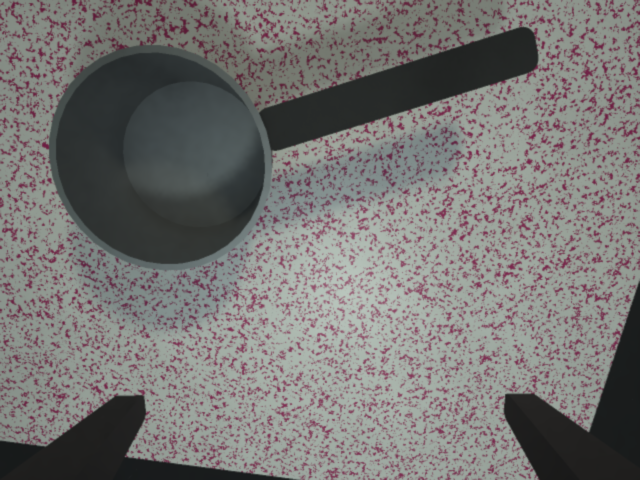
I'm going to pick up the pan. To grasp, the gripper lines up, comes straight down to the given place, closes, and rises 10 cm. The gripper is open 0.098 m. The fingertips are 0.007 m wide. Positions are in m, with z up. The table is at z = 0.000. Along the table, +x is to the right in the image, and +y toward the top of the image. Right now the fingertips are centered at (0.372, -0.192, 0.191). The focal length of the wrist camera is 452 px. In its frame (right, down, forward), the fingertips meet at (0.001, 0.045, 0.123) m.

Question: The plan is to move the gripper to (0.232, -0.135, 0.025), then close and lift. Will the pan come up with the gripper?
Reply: Yes.
